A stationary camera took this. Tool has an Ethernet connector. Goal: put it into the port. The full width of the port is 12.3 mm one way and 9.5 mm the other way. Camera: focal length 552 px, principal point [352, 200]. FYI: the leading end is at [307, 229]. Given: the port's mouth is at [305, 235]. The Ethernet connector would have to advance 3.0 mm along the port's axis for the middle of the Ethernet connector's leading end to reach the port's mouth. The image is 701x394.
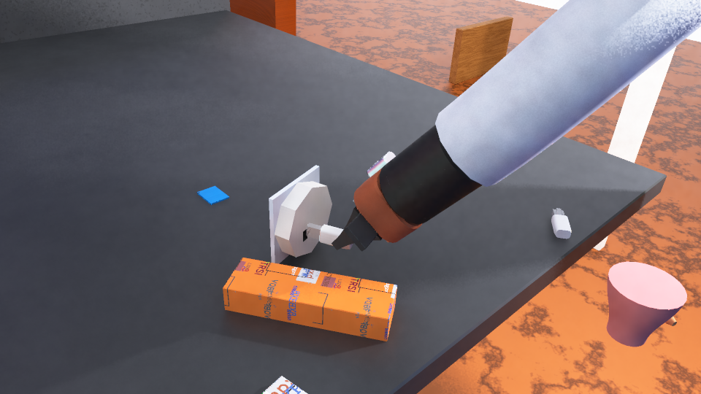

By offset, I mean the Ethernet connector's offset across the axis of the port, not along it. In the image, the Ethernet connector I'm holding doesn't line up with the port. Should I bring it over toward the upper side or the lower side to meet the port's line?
lower
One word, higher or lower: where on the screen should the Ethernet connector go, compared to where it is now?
lower
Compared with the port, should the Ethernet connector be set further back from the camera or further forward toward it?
Further back
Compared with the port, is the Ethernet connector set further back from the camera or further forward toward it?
Further forward
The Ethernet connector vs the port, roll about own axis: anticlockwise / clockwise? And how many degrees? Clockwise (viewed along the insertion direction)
Can't tell exactly from this view: probably between 23° clockwise and 17° anticlockwise. I'd look again from closer, or from another side.
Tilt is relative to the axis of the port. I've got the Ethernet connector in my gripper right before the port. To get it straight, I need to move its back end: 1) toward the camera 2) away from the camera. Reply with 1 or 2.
1
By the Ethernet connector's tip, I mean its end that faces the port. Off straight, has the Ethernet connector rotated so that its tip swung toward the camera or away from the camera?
Toward the camera
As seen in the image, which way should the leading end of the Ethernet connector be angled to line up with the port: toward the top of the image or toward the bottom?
top
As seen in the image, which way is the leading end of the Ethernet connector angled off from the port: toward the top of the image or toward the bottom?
bottom
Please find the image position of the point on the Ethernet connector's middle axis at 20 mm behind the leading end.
[326, 234]
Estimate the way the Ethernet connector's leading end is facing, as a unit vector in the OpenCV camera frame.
[-0.93, -0.23, 0.27]
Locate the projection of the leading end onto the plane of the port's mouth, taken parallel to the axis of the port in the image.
[305, 228]
